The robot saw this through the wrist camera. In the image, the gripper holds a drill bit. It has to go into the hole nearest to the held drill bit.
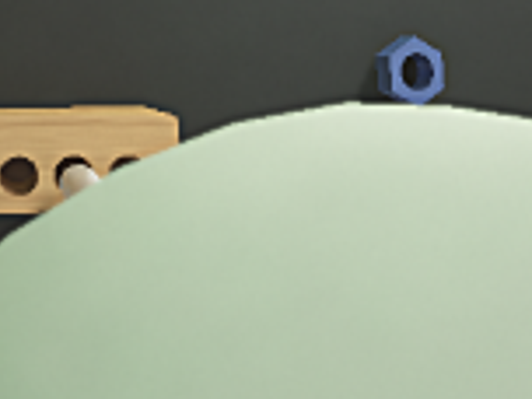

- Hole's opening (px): (73, 175)
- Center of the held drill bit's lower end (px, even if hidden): (78, 183)
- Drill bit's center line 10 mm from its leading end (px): (81, 188)
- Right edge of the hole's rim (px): (93, 175)
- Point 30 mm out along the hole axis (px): (81, 189)
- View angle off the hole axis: 9 degrees
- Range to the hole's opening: 27.0 cm
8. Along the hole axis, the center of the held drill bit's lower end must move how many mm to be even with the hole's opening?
Hard to tell from nearly end-on: about 1 to 29 mm. A look from the side would settle it.
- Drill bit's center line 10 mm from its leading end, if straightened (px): (81, 188)
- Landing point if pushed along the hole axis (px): (76, 180)
